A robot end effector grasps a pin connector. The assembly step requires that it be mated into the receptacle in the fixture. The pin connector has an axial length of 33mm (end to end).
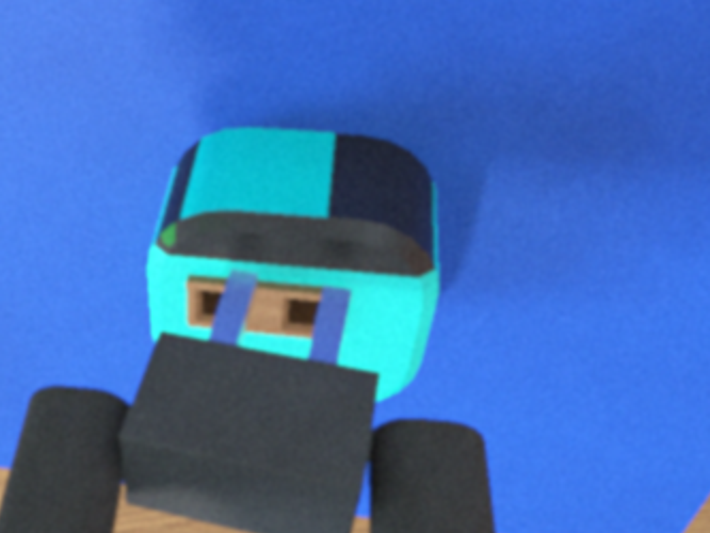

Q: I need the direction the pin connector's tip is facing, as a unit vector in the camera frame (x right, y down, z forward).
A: [0.29, -0.71, 0.65]
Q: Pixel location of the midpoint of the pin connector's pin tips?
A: (289, 289)
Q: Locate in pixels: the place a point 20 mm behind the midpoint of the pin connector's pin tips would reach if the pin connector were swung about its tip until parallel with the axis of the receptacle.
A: (274, 409)
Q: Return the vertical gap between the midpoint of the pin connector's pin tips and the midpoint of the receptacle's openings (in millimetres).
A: 2.2
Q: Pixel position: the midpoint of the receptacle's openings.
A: (261, 311)
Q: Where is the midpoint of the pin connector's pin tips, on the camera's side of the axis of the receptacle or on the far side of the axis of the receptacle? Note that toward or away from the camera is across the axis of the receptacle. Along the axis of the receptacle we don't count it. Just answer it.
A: Camera's side
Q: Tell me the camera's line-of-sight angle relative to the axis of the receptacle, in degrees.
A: 45
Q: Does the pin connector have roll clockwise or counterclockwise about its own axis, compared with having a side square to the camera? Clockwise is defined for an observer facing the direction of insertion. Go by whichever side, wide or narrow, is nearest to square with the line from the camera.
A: Counterclockwise
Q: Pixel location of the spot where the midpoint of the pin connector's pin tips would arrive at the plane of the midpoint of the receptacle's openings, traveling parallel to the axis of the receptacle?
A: (291, 277)
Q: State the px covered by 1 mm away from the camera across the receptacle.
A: 5.1
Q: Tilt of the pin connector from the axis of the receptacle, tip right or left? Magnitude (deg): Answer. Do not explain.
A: 5° right
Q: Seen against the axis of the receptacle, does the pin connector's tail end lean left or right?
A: Left
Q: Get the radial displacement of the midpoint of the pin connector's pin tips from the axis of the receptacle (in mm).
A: 7.8
